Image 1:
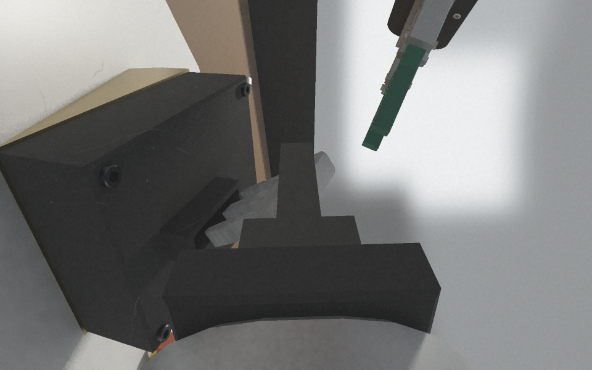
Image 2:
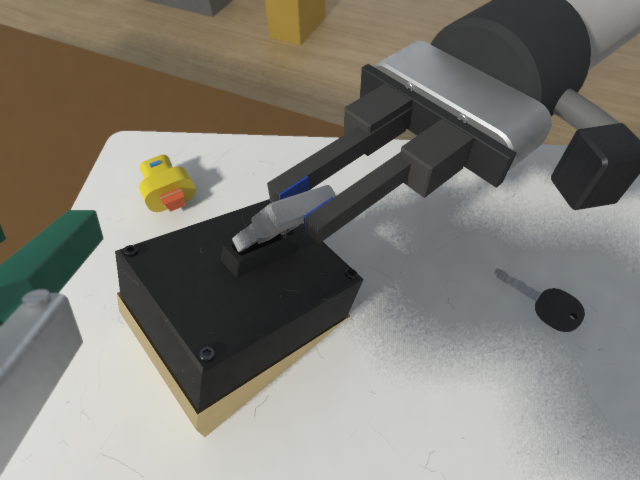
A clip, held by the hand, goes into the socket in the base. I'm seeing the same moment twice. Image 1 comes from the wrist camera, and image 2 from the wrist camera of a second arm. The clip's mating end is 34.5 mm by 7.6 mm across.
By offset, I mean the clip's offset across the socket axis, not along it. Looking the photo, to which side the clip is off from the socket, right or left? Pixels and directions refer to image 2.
Left
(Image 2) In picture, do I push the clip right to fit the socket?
Yes
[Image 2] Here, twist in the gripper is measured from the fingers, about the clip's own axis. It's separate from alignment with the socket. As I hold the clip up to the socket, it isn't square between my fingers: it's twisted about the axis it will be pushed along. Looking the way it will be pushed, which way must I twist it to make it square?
Clockwise
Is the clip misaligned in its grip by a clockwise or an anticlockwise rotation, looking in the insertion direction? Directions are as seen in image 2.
Anticlockwise
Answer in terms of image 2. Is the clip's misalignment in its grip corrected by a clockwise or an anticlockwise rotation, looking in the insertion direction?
Clockwise
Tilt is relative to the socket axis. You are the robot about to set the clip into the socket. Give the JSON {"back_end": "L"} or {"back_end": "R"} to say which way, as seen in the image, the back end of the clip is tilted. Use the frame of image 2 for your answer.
{"back_end": "R"}
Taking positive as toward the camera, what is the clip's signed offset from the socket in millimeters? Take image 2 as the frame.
+2.1 mm
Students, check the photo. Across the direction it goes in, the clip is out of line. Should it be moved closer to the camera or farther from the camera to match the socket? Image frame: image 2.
Farther
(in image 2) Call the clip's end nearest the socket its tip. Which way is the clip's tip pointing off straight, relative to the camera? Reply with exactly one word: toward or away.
away
